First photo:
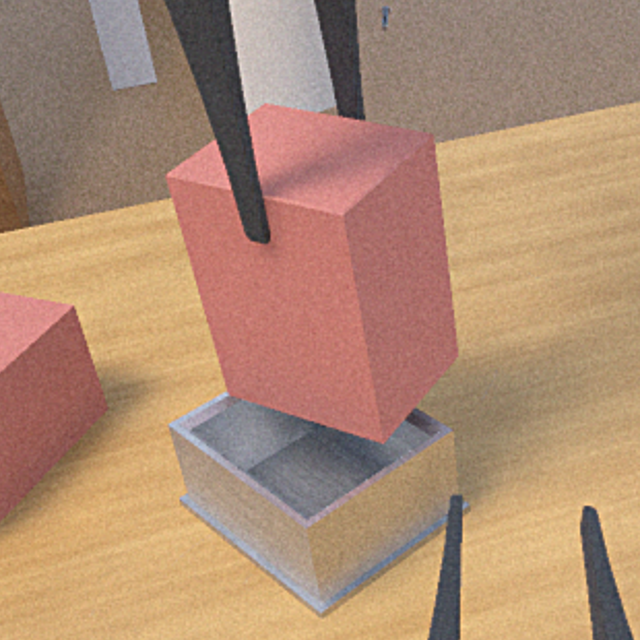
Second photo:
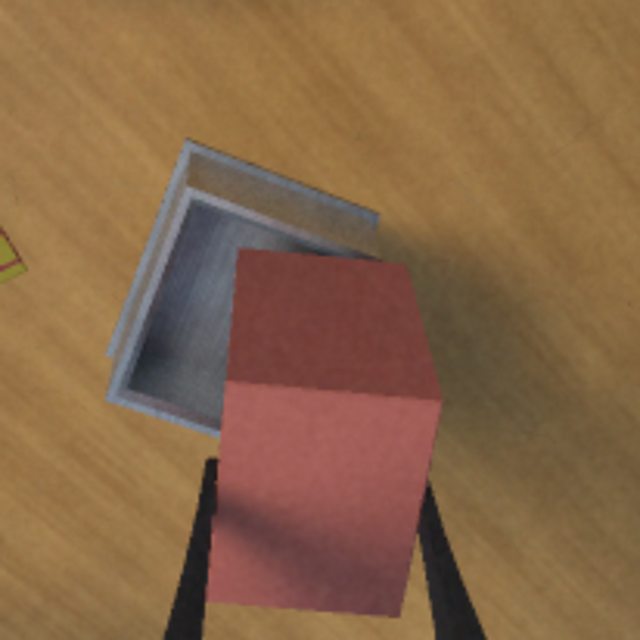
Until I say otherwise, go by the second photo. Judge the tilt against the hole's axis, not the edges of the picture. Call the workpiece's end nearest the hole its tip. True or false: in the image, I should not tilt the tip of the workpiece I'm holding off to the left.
False

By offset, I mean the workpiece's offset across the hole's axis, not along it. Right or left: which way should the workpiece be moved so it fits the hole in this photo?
left

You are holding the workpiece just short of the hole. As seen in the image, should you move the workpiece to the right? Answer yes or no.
No

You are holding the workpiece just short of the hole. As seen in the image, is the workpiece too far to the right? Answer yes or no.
Yes

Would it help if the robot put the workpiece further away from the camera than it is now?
No

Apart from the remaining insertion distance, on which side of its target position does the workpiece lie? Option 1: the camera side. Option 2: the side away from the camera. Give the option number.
2

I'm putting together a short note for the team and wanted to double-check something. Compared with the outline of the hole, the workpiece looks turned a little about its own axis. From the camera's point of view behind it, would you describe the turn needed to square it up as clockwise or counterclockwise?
Clockwise

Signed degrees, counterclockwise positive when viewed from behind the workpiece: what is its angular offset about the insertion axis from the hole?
+16.3
